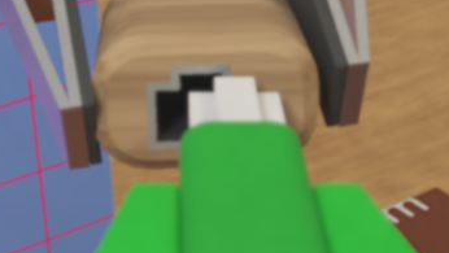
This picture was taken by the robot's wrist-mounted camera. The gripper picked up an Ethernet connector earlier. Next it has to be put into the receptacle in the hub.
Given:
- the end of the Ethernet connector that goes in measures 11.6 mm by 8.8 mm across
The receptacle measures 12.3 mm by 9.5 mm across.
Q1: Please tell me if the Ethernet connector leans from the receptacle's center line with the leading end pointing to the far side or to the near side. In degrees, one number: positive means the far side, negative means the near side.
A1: -2

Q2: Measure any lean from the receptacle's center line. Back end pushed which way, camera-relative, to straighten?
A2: Toward the camera.

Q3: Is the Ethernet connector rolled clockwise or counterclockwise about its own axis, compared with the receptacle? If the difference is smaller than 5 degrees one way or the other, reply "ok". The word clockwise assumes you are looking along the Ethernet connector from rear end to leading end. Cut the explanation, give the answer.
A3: ok

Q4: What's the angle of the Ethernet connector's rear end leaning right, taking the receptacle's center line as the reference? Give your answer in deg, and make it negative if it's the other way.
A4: -1

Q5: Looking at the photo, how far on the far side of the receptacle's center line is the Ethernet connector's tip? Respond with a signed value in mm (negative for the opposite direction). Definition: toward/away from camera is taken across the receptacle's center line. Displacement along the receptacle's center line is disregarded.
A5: 0

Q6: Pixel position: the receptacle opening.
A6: [201, 114]

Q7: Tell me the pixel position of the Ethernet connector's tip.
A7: [233, 115]

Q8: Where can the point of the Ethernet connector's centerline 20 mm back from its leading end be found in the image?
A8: [241, 181]

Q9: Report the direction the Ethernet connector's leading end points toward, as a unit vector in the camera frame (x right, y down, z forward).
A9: [0.00, -0.38, 0.92]

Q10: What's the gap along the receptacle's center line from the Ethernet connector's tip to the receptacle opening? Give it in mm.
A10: 2 mm

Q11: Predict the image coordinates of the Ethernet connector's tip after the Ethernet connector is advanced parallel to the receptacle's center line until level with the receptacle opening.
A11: [232, 109]

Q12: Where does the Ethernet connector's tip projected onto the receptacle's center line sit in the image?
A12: [202, 121]
